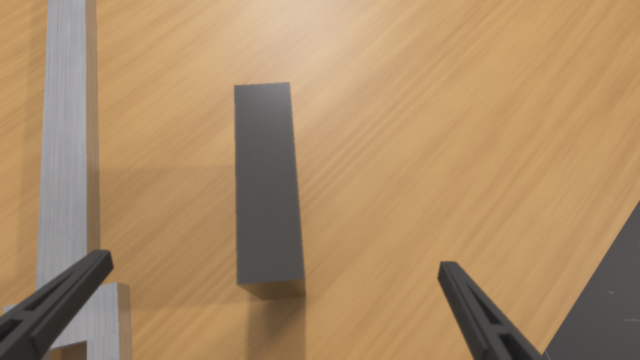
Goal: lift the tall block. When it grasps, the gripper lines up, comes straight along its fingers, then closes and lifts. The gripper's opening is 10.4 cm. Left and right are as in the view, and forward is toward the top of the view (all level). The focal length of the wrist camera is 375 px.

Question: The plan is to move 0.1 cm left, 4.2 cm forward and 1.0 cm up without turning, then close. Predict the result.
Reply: It's held firmly, and lifts cleanly.

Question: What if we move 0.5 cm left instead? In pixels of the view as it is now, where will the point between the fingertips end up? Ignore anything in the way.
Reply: [260, 264]

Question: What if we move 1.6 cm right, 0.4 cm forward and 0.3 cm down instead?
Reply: [325, 252]
